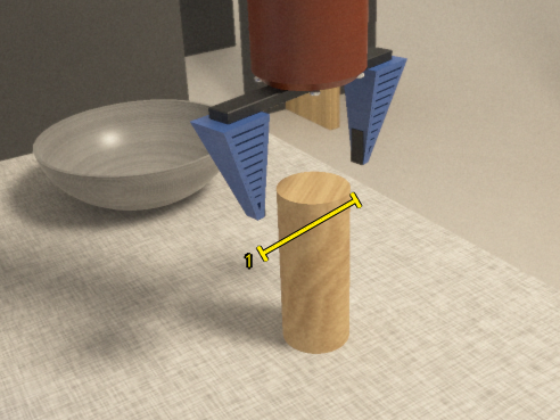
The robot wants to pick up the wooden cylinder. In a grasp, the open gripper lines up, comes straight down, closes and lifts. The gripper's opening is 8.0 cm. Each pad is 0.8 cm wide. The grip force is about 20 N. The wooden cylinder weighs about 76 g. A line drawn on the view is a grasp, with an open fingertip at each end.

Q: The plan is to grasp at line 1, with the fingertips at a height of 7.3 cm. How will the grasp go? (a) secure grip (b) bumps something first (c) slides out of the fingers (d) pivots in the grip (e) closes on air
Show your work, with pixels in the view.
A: Open fingertips: (262, 253) and (355, 200)
Way in: clear.
The fingers overlap it by 2.6 cm from their tips.
Width at the pads: 4.0 cm
Once gripped, the pads press on it head-on.
Weight: about 76 g
Center of mass: (314, 263), 0.3 cm horizontally from the middle of where it's gripped
The pads can hold that.
Answer: a
